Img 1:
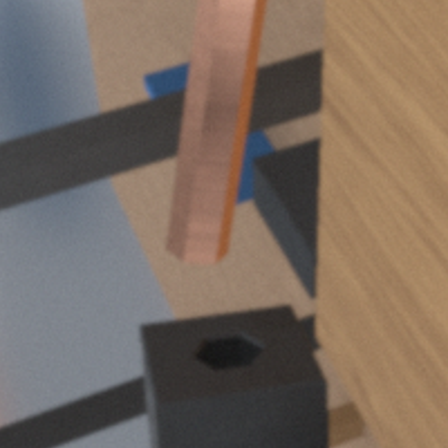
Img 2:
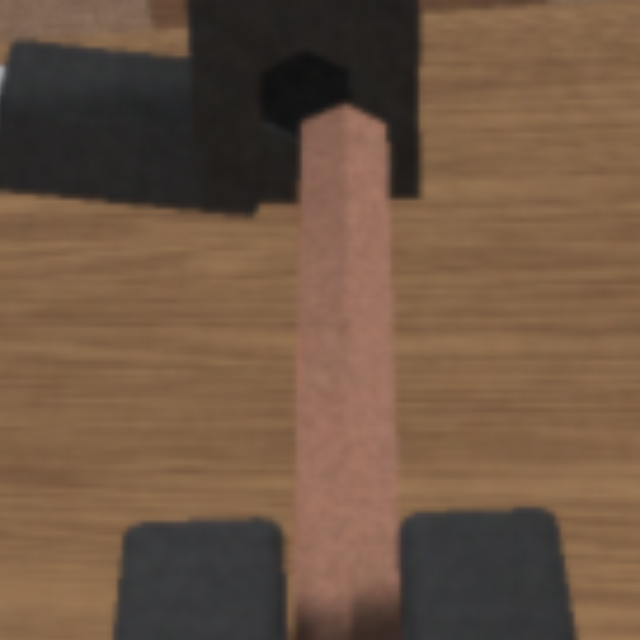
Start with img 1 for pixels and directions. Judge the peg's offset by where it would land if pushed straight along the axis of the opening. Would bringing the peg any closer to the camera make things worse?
No

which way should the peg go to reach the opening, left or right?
right

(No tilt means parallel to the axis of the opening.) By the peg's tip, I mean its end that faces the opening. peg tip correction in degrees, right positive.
11.1
